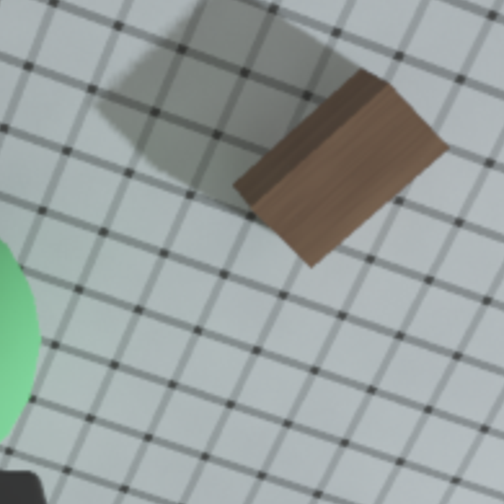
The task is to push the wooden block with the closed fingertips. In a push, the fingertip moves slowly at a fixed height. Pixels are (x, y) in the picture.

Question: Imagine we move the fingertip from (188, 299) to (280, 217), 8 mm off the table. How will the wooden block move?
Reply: It slides along with almost no turn.
